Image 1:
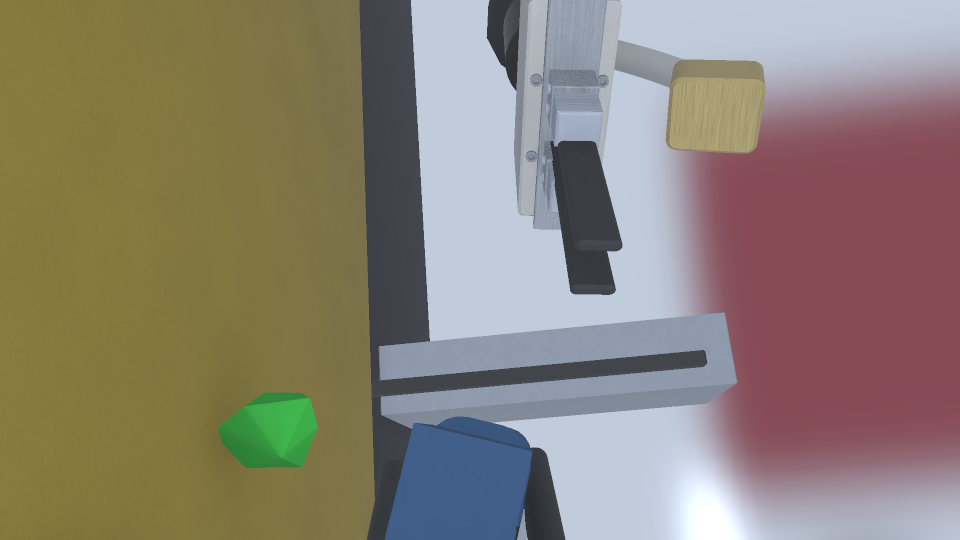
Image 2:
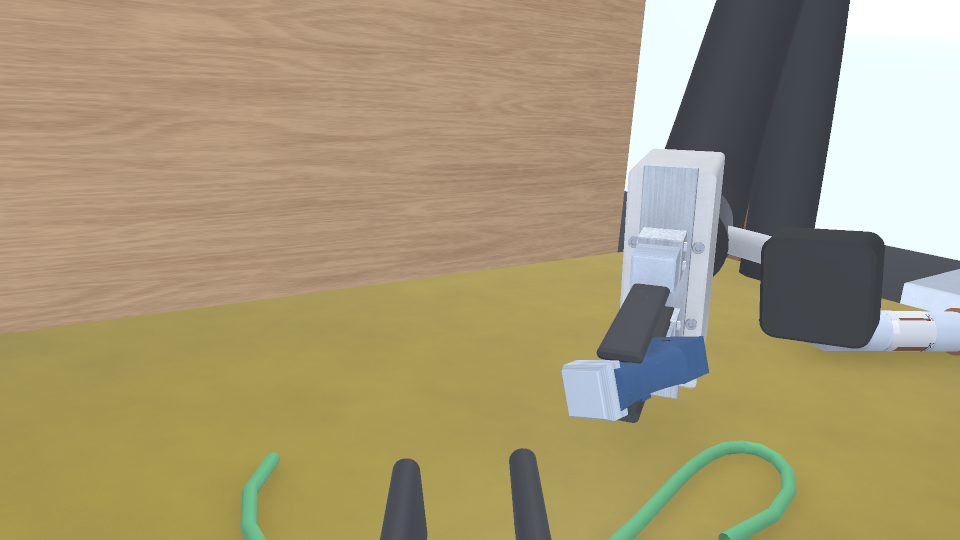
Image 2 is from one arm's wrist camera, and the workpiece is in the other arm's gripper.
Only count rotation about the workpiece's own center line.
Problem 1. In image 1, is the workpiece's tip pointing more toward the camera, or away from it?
away
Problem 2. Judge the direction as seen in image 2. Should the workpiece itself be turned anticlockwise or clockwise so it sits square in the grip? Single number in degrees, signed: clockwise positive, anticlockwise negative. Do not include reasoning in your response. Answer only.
18
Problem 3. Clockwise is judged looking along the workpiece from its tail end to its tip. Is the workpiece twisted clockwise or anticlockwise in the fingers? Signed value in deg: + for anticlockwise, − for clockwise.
-18
